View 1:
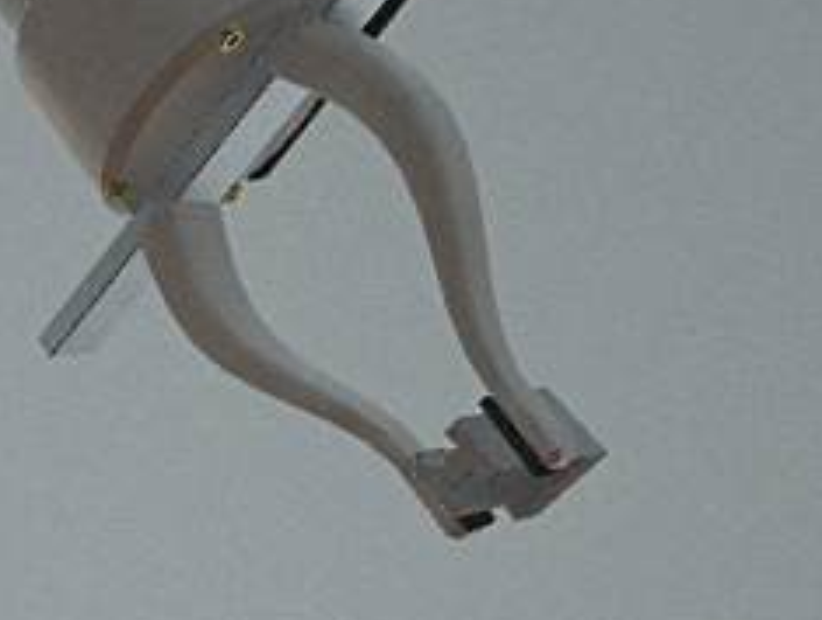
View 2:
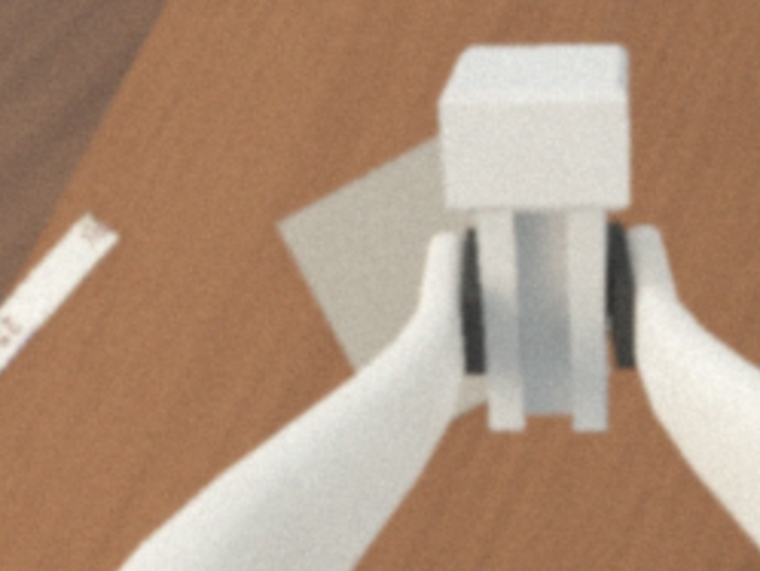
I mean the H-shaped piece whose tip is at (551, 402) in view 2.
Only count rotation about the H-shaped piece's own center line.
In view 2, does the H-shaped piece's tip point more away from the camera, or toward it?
away
